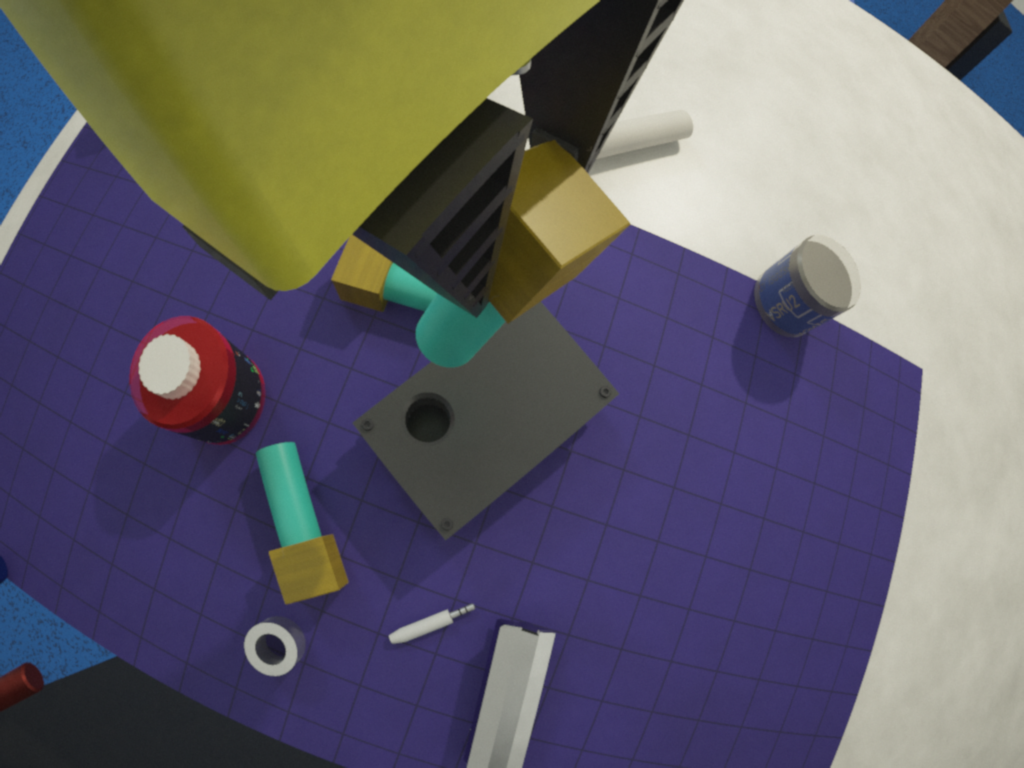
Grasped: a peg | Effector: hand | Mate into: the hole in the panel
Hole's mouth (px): (427, 418)
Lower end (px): (446, 337)
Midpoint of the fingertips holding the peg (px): (511, 237)
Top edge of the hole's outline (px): (428, 396)
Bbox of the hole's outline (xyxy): [404, 396, 450, 441]
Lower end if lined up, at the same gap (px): (421, 378)
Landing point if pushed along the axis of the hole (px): (444, 389)

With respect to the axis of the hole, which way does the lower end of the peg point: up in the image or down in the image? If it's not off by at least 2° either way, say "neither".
Down

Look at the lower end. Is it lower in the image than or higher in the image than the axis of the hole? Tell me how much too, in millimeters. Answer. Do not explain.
Higher, 15 mm

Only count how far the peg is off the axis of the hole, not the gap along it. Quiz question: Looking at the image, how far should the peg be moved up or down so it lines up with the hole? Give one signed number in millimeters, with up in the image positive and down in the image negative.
-15 mm

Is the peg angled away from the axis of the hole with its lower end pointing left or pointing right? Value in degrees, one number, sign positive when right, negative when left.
-18

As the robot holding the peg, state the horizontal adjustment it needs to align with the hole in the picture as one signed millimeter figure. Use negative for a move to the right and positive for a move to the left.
+8 mm
